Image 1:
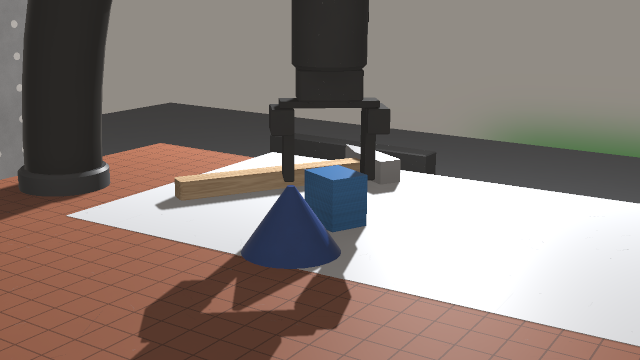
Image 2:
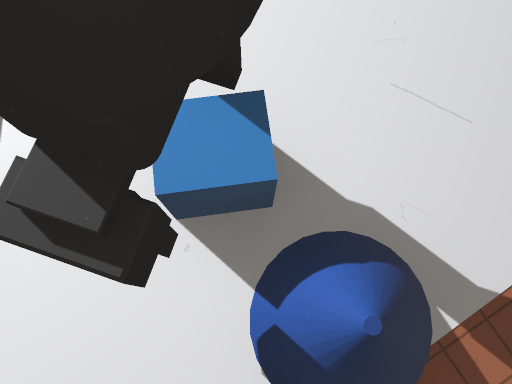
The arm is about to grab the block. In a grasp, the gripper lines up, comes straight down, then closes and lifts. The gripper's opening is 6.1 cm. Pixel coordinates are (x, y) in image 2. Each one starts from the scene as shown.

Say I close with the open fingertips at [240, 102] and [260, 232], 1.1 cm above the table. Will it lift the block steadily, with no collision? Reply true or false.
true

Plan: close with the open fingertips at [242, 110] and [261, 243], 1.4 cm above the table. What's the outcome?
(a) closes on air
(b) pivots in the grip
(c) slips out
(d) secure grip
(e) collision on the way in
d

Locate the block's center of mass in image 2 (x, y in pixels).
[216, 160]

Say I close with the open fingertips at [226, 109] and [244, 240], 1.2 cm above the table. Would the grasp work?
Yes.

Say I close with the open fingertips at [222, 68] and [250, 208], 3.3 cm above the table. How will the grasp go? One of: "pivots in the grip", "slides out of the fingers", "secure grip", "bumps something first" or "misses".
secure grip

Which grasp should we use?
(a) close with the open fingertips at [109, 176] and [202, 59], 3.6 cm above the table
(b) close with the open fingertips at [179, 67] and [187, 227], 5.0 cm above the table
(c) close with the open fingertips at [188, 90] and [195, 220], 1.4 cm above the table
(c)

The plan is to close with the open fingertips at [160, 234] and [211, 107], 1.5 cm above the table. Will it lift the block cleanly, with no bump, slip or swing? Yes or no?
Yes
